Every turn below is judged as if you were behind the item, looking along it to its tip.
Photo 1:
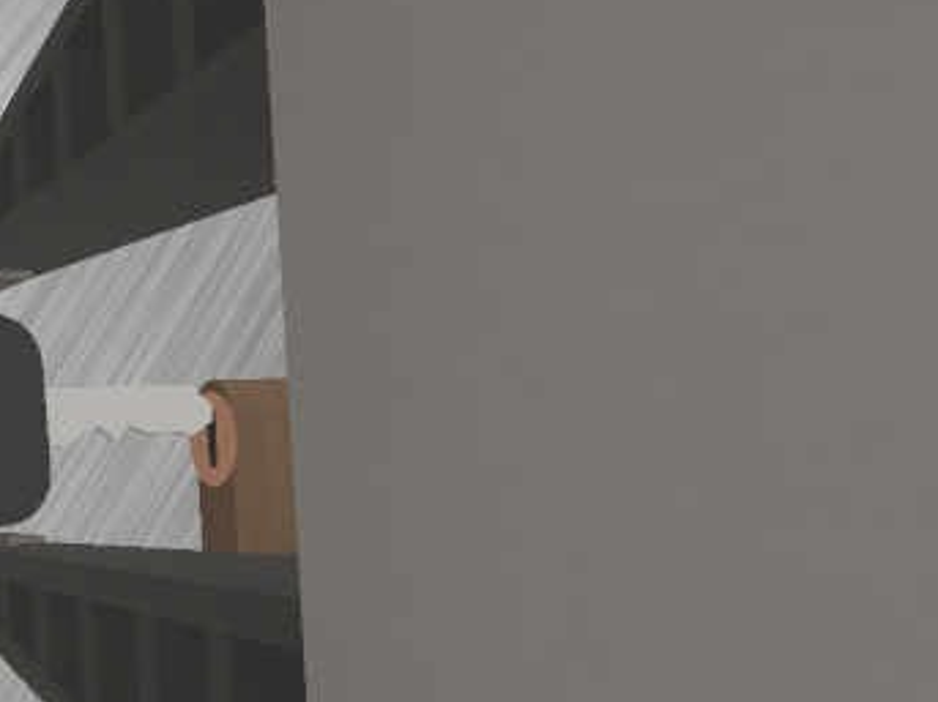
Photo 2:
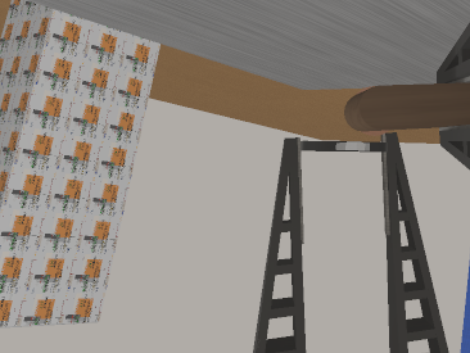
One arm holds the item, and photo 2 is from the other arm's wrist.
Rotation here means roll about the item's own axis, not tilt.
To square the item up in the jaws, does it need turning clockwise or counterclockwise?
Clockwise
